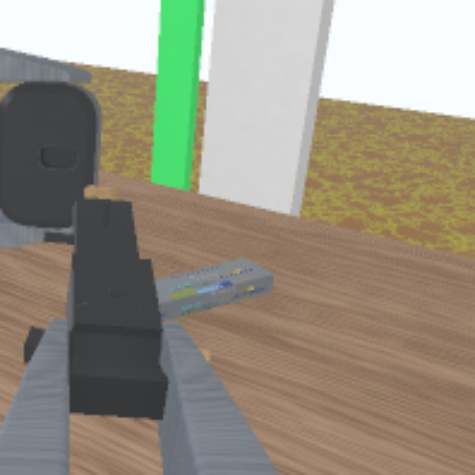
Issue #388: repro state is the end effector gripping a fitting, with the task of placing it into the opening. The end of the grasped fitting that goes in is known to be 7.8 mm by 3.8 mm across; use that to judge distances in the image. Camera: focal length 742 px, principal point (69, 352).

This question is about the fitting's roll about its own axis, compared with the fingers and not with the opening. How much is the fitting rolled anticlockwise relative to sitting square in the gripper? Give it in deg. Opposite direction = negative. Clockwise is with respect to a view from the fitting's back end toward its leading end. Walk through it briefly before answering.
Across its leading end, its midline runs from (83, 191) to (118, 195)
Square in the fingers, that would run from (83, 192) to (118, 193)
So it's rolled about 4° clockwise
=> -4
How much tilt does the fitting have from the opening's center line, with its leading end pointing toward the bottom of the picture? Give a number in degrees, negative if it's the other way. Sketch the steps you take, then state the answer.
Leading end at (100, 193)
50 mm back along its center line: (111, 327)
If it were straight, that would be at (75, 240)
The difference has a component of 89.9 px toward the bottom of the picture
At about 5.86 px/mm, that's 89.9 / 5.86 = 15.3 mm
Its back end leans asin(15.3 / 50) = 18° that way, so its leading end points toward the top of the picture
=> -18
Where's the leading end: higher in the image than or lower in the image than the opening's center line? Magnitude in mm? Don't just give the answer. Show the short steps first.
Leading end at (100, 193), opening at (58, 158)
Gap along the axis ≈ 10.1 mm
Pushed straight in, it lands at (104, 186)
Its miss has a component of 28.1 px toward the bottom of the picture
Scale that way ≈ 4.35 px/mm
Offset = 28.1 / 4.35 = 6.5 mm
=> lower, 6.5 mm
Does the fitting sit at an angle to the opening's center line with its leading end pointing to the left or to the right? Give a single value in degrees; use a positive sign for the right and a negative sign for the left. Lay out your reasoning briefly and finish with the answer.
Leading end at (100, 193)
50 mm back along its center line: (111, 327)
If it were straight, that would be at (75, 240)
The difference has a component of 35.4 px to the right
At about 6.03 px/mm, that's 35.4 / 6.03 = 5.9 mm
Its back end leans asin(5.9 / 50) = 7° that way, so its leading end points to the left
=> -7
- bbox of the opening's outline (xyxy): [39, 146, 76, 169]
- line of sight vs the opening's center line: 10 degrees
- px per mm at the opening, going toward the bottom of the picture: 4.4
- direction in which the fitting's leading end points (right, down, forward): [0.00, -0.62, 0.78]
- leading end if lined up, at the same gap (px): (51, 163)
